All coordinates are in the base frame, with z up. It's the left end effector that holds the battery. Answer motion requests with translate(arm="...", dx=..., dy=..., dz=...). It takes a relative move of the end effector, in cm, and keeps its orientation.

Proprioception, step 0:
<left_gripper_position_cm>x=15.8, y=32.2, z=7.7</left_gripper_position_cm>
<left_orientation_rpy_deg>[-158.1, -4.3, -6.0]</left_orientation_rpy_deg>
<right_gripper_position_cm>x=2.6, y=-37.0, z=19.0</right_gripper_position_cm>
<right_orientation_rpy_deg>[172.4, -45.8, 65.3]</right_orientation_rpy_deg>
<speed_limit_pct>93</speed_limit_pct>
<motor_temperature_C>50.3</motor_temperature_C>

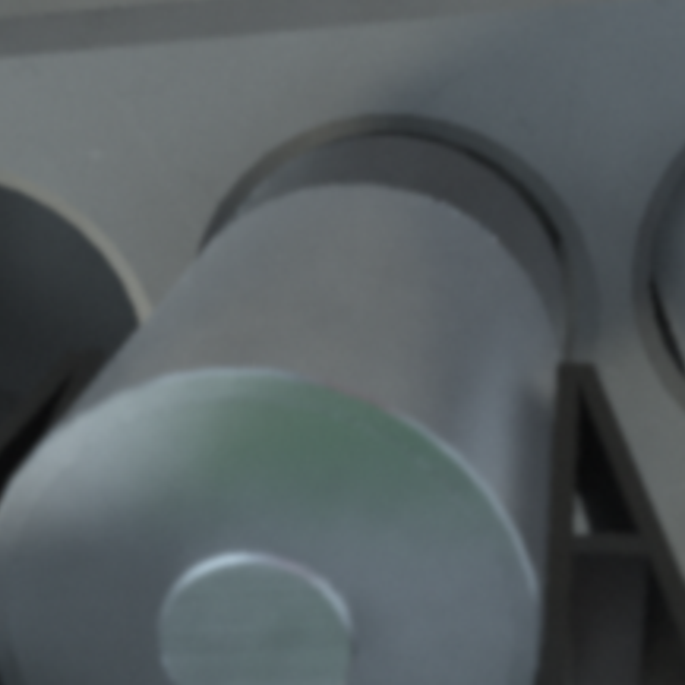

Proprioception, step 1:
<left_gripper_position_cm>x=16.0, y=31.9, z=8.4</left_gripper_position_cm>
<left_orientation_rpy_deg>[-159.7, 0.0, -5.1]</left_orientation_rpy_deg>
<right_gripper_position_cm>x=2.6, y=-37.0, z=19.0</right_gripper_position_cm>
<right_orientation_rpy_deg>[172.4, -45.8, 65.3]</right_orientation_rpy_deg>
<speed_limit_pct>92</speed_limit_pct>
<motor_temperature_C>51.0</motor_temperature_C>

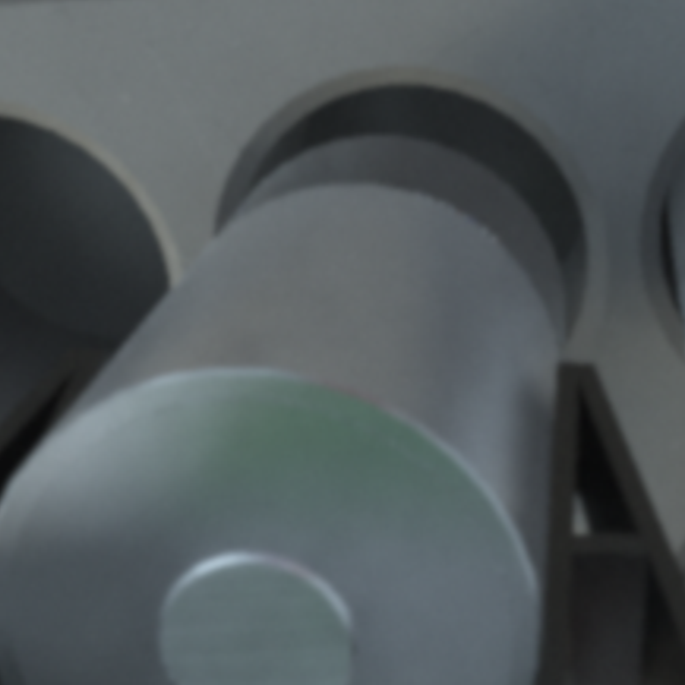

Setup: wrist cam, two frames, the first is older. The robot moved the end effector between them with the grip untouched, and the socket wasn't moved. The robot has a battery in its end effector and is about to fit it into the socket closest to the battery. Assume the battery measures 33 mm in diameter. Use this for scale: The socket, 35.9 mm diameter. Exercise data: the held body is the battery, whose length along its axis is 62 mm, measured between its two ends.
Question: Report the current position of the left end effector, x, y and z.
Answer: x=16.0, y=31.9, z=8.4
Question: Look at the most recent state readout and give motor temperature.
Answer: 51.0 C
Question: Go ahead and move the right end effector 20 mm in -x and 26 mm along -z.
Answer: translate(arm="right", dx=-2.0, dy=0.0, dz=-2.6)
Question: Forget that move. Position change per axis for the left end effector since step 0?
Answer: x=0.2, y=-0.3, z=0.7
